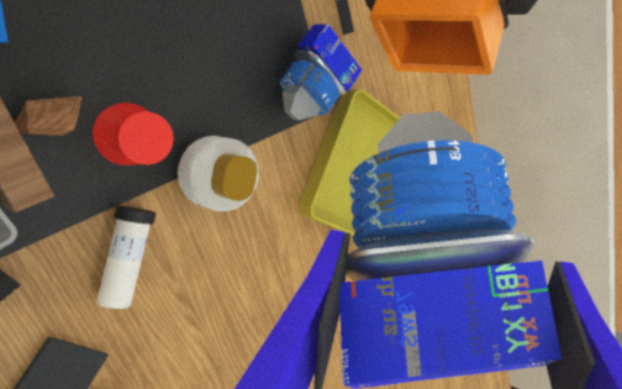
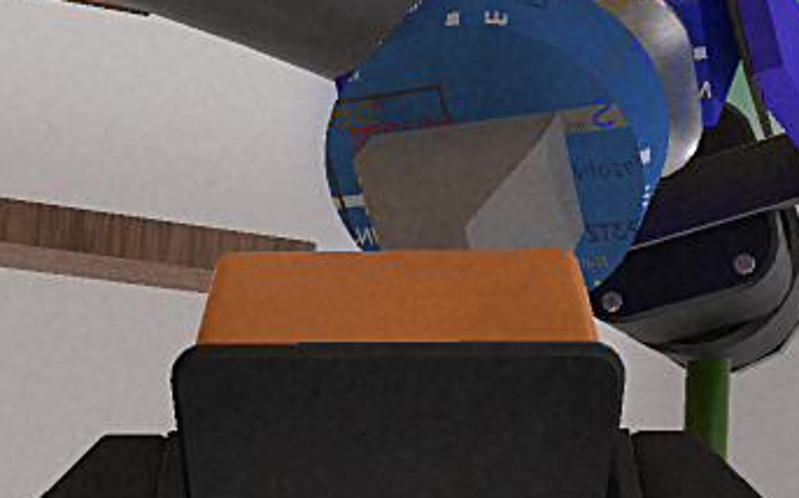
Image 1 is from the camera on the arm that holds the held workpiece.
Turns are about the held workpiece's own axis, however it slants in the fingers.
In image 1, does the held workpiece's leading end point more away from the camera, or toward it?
away
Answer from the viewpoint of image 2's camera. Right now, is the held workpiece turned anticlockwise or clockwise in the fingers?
clockwise
